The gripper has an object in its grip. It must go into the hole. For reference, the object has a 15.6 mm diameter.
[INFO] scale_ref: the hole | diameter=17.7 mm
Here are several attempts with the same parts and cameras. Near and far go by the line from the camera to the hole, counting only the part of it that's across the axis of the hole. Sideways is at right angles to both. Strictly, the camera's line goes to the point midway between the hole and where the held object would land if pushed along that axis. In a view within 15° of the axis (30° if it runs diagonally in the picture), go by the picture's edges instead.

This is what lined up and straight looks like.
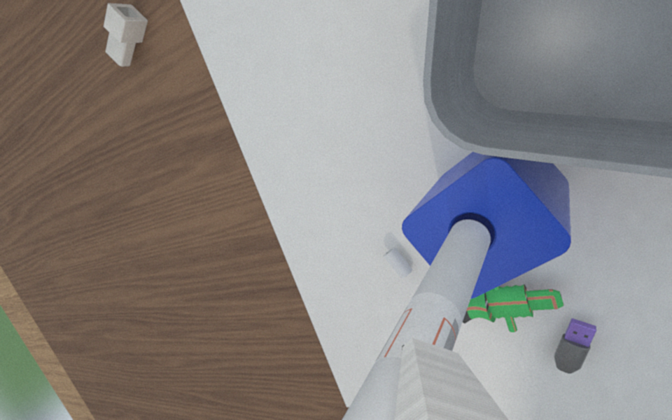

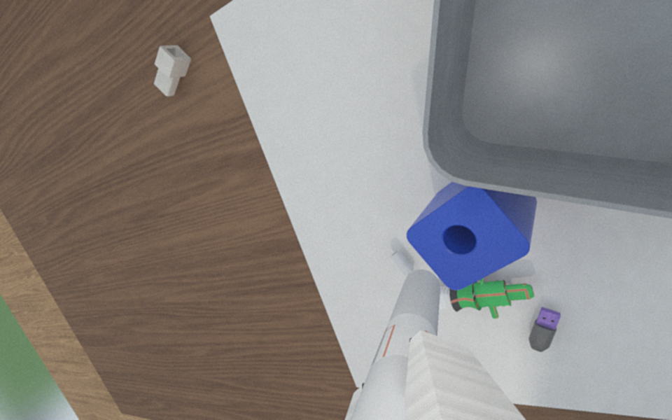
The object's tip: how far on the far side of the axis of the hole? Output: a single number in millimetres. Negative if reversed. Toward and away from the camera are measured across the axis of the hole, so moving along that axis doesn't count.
-0.9

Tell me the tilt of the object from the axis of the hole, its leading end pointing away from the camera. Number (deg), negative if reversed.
20.3

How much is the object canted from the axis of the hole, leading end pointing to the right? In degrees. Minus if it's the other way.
-5.2

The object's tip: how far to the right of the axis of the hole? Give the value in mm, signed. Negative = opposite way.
-5.1

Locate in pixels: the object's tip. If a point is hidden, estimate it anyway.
[422, 286]

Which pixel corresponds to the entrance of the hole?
[458, 240]

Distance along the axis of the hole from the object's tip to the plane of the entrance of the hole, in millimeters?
53.5 mm

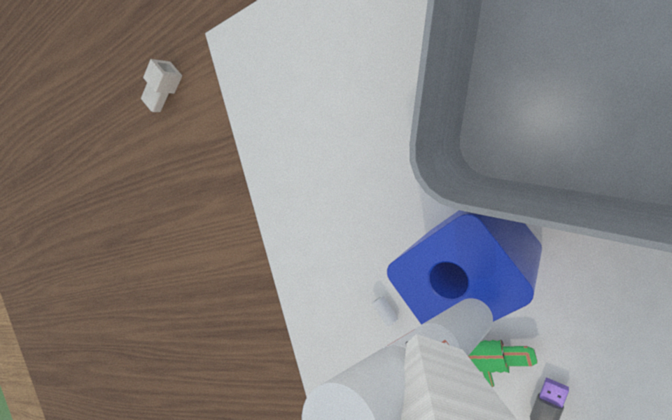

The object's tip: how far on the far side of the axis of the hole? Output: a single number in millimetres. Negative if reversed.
2.2

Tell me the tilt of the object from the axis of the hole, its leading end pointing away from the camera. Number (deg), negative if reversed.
13.0

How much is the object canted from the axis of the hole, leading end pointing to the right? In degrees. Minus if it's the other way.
7.6

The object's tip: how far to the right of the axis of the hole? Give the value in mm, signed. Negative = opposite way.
16.2

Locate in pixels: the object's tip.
[473, 317]

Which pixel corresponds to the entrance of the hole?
[448, 281]

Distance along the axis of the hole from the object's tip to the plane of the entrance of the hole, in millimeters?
12.4 mm

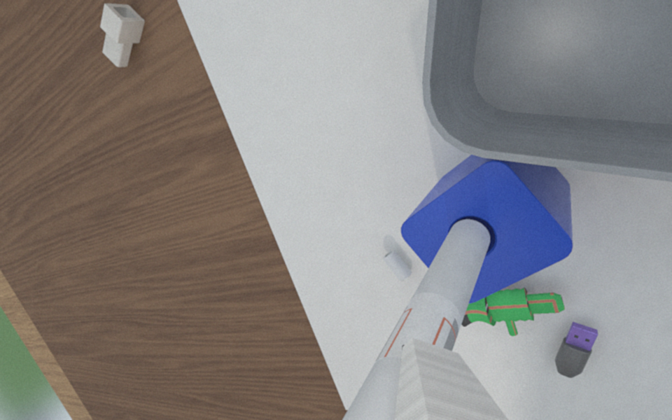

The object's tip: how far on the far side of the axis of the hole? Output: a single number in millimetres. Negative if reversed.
-0.2

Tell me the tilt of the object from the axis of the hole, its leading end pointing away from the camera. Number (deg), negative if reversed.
0.0

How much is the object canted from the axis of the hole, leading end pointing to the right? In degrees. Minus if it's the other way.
-0.1

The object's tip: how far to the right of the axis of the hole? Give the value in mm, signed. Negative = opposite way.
-0.8

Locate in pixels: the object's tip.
[469, 236]

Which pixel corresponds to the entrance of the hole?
[471, 237]

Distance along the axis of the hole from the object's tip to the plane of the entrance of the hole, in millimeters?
0.2 mm

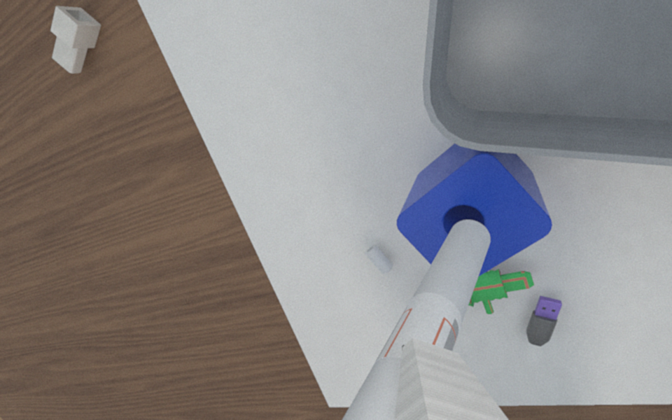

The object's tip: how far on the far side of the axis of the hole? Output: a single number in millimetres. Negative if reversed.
-2.2

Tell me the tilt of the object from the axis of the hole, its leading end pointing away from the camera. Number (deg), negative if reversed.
-0.1

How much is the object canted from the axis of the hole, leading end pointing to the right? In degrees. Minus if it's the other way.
9.3

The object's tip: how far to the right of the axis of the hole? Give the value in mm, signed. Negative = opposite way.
3.1

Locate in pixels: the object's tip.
[470, 236]

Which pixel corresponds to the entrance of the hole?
[463, 224]

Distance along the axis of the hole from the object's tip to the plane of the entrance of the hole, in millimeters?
16.4 mm

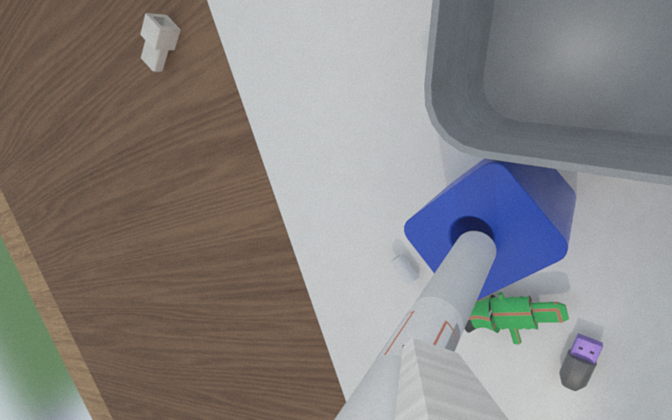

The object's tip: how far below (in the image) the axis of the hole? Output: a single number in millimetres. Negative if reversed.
2.0

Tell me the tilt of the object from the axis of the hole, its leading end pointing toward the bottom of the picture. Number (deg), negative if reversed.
0.8

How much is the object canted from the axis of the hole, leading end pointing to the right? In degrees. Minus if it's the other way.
-2.0

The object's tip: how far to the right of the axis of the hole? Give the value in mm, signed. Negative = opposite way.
3.6

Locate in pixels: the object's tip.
[476, 248]

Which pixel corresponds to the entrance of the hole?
[470, 237]

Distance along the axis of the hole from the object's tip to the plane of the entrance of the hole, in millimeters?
5.0 mm
